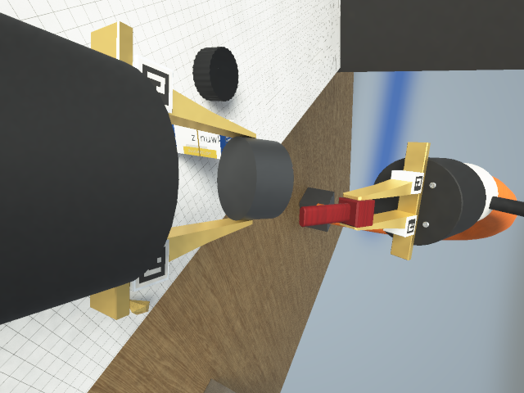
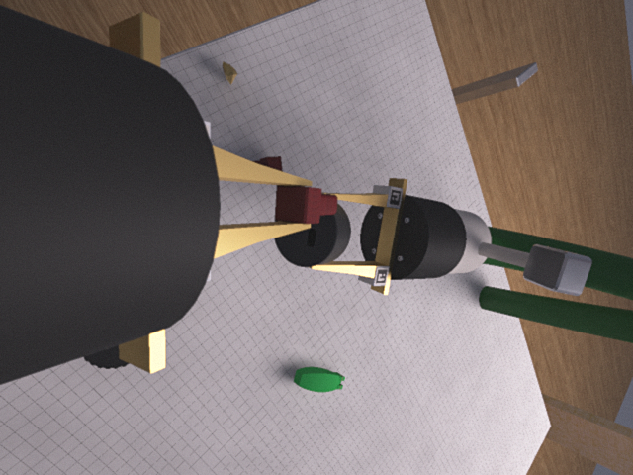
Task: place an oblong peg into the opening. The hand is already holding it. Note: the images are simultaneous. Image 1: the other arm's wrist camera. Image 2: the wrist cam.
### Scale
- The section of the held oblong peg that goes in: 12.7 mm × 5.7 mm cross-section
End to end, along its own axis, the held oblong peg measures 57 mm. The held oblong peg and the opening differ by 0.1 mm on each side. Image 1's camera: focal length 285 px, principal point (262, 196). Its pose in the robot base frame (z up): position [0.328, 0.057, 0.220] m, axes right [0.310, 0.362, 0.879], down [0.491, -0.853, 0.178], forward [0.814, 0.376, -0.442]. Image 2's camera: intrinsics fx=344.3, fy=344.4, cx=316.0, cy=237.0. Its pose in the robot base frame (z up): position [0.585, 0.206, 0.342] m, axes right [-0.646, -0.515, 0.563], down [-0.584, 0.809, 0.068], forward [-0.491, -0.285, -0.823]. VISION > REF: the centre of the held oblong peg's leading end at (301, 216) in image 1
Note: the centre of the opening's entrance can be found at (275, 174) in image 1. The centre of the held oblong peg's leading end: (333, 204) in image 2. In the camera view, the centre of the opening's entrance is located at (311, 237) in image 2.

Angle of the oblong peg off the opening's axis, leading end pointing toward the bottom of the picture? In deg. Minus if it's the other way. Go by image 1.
2.4
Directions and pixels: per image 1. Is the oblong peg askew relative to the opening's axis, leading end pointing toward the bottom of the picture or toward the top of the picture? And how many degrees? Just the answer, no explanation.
2.4 degrees down
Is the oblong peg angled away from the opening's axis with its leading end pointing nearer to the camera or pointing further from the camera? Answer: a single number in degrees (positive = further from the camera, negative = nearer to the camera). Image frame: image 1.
2.2
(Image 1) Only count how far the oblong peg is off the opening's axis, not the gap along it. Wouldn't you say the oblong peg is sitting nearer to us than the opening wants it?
Yes
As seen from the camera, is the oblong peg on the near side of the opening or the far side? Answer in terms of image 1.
near
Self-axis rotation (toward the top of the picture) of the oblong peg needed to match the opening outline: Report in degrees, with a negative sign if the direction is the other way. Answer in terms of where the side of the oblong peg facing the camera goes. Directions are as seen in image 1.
3.2
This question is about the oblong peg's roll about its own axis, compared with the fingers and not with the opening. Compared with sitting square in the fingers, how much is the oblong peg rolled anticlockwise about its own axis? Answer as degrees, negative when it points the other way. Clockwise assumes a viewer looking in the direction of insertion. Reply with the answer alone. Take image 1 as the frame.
-2.9
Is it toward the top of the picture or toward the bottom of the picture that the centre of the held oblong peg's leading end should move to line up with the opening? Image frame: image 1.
up
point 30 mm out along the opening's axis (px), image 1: (310, 176)
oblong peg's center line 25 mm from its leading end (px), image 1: (331, 213)
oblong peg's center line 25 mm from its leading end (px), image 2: (317, 204)
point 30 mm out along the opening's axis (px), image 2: (288, 239)
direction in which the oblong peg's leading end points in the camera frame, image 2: [0.42, -0.08, 0.91]
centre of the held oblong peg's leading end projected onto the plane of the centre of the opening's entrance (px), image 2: (338, 205)
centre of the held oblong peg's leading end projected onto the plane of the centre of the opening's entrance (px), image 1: (290, 217)
